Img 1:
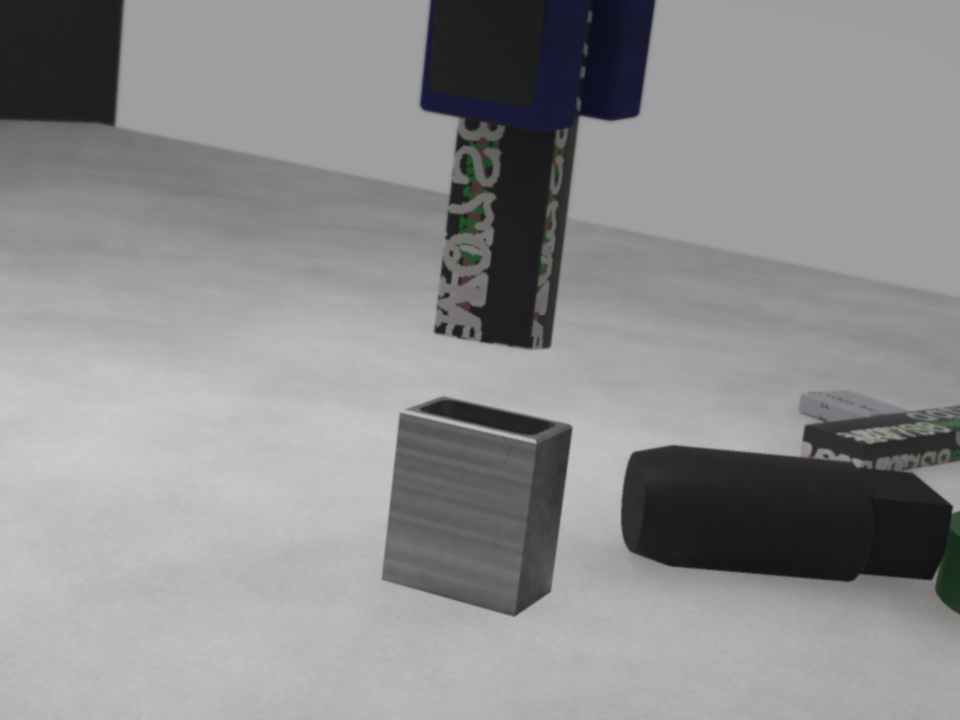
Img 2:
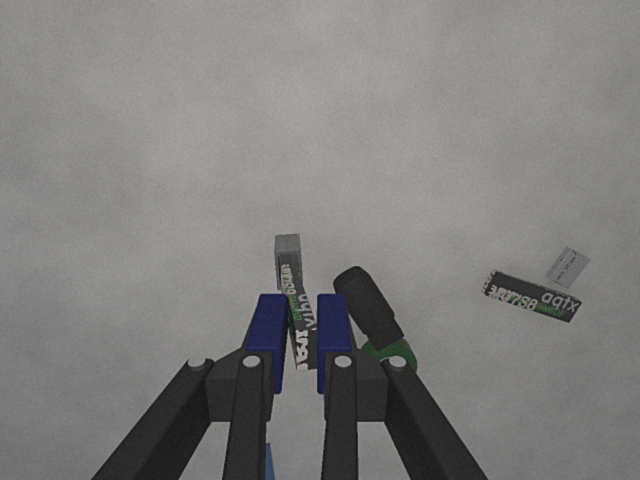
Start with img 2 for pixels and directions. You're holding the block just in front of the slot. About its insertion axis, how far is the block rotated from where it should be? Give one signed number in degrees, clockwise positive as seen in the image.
+2.8°
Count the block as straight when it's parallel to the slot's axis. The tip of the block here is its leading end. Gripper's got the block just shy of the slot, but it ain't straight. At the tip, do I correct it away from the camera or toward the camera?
Toward
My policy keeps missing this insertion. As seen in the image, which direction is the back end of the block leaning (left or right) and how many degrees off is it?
Right, 5.3 degrees
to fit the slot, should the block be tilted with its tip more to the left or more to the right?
right
